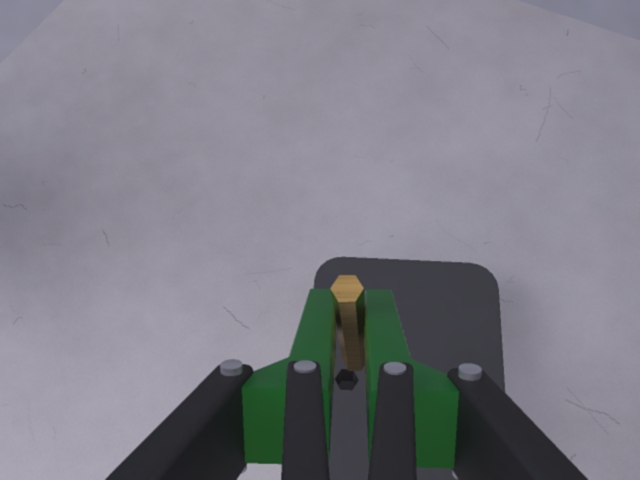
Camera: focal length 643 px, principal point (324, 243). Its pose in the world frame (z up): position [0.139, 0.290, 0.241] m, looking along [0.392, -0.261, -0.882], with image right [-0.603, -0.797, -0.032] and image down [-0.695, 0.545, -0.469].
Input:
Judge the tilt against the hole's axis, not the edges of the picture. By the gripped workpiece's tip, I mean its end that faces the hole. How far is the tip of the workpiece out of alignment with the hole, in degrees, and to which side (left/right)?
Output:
2.6 degrees, right
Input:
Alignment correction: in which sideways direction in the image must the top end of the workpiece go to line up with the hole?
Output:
Right
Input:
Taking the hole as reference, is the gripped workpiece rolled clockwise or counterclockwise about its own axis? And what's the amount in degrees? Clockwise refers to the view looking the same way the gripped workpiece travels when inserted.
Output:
Counterclockwise, 2.3°
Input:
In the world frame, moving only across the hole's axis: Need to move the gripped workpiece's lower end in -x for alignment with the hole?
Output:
No
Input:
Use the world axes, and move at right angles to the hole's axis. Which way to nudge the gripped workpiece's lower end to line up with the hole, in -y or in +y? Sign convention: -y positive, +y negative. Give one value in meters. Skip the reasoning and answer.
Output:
-0.0023
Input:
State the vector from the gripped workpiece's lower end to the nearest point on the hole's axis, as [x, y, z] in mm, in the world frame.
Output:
[1.6, 2.3, 0.0]
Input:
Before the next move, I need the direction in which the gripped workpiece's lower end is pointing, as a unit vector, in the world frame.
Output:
[-0.03, -0.03, -1.00]
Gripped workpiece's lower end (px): (355, 360)
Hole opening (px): (346, 379)
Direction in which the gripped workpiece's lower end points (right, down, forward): [0.08, 0.48, 0.88]
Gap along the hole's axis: 0.0220 m
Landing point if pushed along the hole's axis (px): (354, 379)
